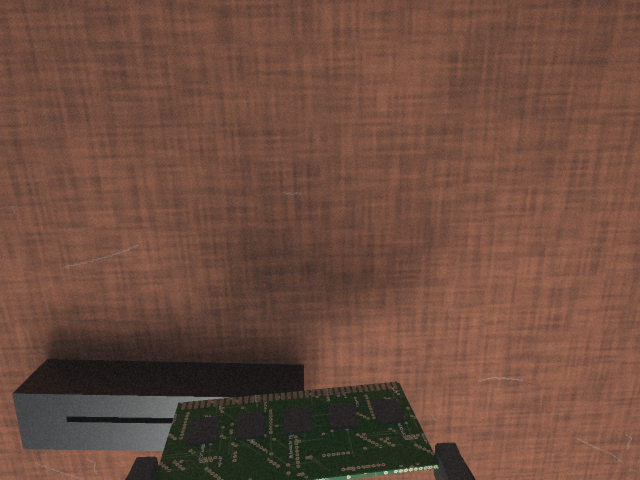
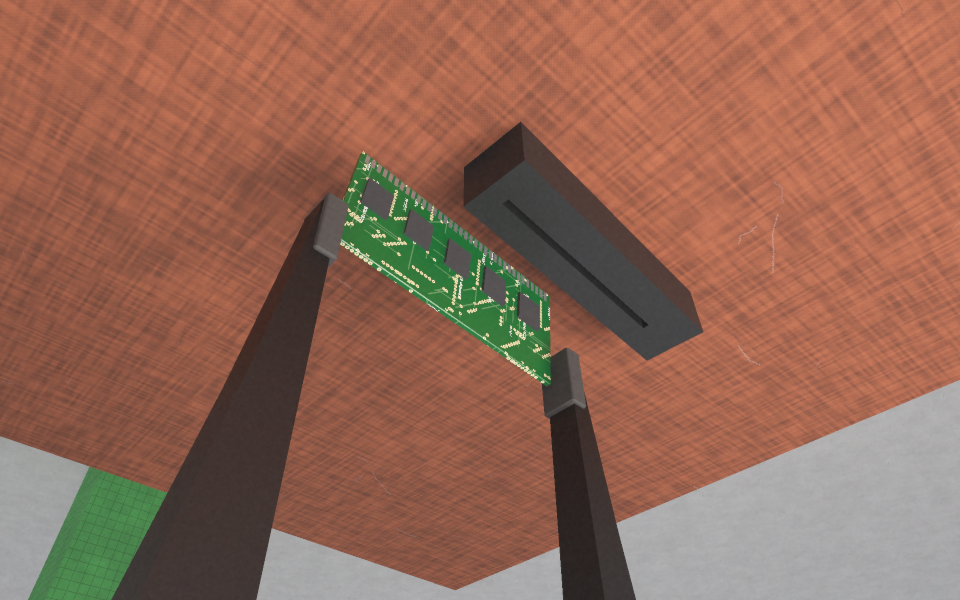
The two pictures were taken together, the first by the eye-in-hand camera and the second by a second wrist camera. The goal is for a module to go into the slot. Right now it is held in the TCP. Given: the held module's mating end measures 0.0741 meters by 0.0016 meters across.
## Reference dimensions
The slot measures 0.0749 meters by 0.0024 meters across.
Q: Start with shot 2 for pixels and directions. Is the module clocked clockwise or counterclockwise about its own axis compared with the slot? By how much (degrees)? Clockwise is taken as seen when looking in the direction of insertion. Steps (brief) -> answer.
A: Across its leading end, its midline runs from (366, 156) to (544, 294)
Matched to the slot, that would run from (372, 150) to (538, 298)
So it's rolled about 4° counterclockwise
Answer: counterclockwise, 4°
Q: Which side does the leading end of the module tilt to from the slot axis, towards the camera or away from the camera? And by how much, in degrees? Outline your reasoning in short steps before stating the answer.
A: If it were straight, the module would be seen about 40° from end-on
It's seen about 38° from end-on
Its rear end leans 40 - 38 = 2° towards the camera, so its leading end points away from the camera
Answer: away, 2°
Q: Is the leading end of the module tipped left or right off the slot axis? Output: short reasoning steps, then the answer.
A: Leading end at (462, 230)
30 mm back along its center line: (452, 299)
If it were straight, that would be at (460, 303)
The difference has a component of 7.9 px left
At about 3.76 px/mm, that's 7.9 / 3.76 = 2.1 mm
Its rear end leans asin(2.1 / 30) = 4° that way, so its leading end points right
Answer: right
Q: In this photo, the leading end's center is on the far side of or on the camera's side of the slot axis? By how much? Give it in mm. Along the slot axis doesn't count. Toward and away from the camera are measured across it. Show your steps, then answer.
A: Shot 2: leading end at (462, 230), slot at (582, 270)
Shot 1: leading end at (291, 393), slot at (176, 420)
Let g be the gap along the axis, d the offset away from shot 2's camera, and s the offset to the right in shot 2
s ≈ -35.8 mm
In shot 2 it looks -17.6 mm out along the axis: 0.69 g + 0.71 d + 0.09 s = -17.6
In shot 1 it looks 32.2 mm across the axis (right is positive): -0.96 d - 0.27 s = 32.2
Solving: g = 3.3 mm, d = -23.5 mm
Answer: camera's side, 23.5 mm
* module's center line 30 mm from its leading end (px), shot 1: (297, 462)
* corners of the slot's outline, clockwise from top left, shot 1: (68, 416), (280, 419), (280, 425), (69, 422)
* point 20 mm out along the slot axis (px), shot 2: (589, 315)
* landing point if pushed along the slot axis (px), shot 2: (462, 223)
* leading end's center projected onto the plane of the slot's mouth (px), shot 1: (291, 387)
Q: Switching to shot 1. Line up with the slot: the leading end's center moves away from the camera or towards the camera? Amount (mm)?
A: away, 22.7 mm
